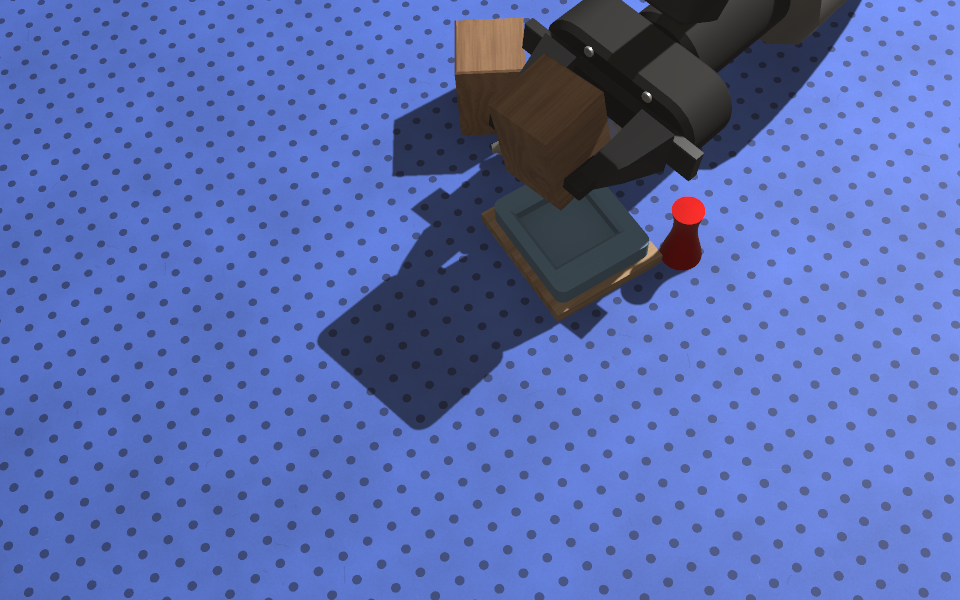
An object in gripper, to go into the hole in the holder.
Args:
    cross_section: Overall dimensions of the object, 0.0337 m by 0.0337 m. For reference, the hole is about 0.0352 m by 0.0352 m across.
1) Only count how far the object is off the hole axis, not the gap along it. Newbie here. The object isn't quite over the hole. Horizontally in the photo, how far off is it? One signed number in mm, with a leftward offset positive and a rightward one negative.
+4 mm
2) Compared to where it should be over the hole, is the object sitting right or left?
left
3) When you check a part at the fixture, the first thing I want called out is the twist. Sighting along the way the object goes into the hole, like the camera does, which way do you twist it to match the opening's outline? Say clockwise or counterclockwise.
clockwise
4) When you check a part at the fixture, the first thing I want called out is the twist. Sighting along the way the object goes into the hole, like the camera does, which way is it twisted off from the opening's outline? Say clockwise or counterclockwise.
counterclockwise
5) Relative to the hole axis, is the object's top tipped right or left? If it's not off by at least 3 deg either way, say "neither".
left
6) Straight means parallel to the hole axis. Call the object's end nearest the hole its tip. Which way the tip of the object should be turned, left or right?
It should be turned to the left.
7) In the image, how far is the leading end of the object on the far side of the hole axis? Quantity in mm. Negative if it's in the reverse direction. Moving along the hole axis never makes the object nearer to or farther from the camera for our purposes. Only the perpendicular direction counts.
3
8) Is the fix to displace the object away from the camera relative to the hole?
No
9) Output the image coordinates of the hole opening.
[567, 220]
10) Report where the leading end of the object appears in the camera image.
[559, 166]
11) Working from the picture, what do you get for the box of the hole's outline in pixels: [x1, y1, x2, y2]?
[515, 177, 619, 265]
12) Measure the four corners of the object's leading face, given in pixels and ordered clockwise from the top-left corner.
[509, 171], [558, 125], [610, 161], [561, 209]
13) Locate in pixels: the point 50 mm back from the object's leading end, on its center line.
[545, 97]
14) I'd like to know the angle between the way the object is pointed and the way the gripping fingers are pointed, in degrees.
99 deg
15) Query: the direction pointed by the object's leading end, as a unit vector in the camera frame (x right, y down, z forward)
[0.18, 0.47, 0.86]
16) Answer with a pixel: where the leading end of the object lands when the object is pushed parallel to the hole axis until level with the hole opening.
[559, 215]
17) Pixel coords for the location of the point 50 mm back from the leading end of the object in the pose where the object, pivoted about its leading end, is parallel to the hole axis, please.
[560, 95]
